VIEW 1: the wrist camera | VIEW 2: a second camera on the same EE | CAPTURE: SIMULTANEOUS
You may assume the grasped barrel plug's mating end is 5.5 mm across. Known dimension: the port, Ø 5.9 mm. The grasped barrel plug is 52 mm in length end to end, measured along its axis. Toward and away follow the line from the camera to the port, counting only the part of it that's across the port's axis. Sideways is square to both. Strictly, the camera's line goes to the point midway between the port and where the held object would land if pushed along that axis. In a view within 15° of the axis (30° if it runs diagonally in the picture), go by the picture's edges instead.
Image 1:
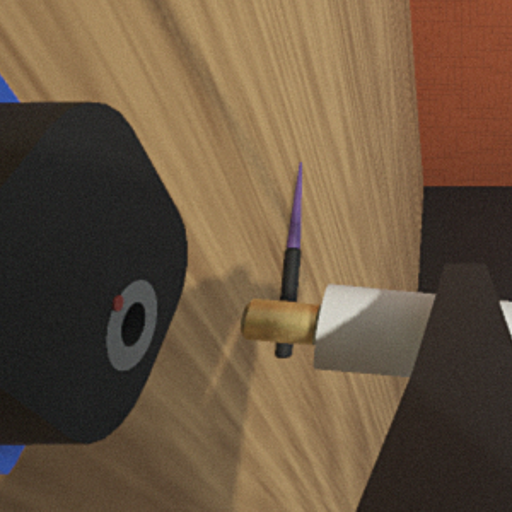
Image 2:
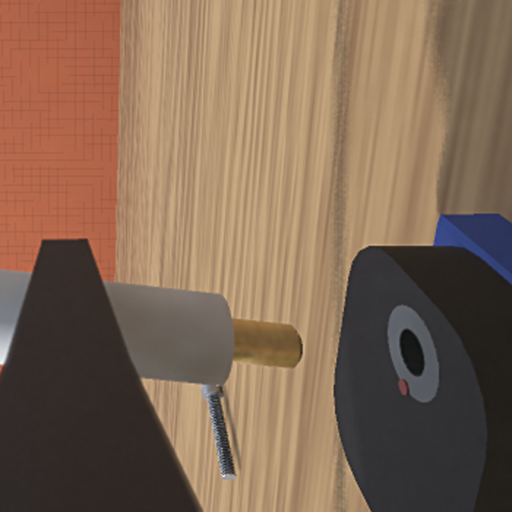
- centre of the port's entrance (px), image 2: (411, 352)
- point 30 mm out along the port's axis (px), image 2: (190, 353)
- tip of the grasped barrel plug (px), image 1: (244, 318)
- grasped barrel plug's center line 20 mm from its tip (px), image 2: (153, 331)
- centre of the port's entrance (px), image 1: (133, 324)
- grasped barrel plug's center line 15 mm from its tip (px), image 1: (350, 328)
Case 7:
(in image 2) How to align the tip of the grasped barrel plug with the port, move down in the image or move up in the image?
down
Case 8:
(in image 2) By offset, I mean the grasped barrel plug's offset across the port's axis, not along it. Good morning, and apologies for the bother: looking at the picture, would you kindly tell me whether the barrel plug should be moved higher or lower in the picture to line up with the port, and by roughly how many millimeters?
Lower, by 0.8 mm
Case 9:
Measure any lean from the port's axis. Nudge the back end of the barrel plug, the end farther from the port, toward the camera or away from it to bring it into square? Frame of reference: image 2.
Away from it
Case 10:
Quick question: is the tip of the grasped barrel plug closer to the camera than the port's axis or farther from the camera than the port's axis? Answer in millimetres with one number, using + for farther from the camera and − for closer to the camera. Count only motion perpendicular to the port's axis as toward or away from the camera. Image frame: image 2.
+0.5
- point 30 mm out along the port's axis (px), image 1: (345, 322)
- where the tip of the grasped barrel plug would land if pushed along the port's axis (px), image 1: (136, 319)
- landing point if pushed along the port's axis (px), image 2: (408, 346)
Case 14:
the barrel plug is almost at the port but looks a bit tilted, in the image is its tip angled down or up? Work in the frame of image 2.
its tip is angled down.
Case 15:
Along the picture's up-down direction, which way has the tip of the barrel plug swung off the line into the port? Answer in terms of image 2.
Downward
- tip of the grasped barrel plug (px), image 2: (296, 346)
